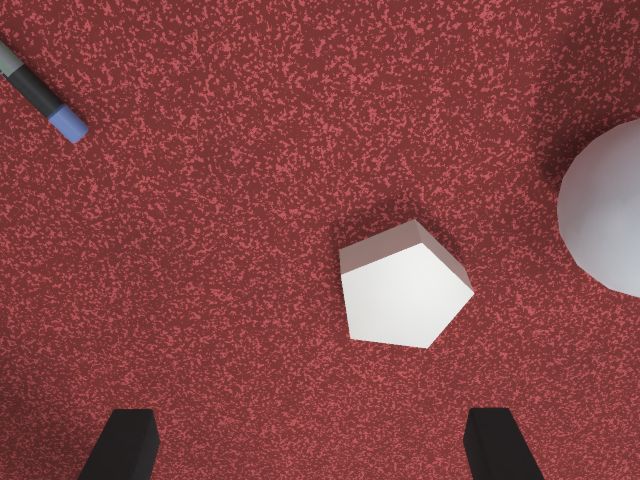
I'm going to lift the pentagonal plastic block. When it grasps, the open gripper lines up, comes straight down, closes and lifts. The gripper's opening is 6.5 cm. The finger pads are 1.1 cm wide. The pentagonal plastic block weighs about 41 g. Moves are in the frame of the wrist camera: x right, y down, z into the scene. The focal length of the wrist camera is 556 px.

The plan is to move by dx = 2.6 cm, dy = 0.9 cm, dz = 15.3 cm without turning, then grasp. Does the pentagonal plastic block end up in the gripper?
No

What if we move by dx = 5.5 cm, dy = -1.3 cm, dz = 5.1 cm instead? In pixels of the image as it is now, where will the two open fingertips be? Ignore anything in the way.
(387, 326) and (602, 325)

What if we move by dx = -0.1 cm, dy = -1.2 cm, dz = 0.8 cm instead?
(161, 363) and (449, 362)
